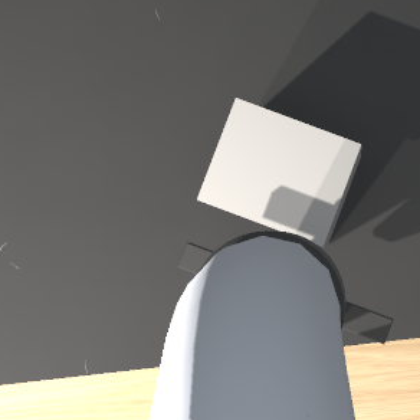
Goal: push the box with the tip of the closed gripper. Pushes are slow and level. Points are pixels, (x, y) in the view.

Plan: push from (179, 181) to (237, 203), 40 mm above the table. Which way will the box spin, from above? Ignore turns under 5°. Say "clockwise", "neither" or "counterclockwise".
counterclockwise
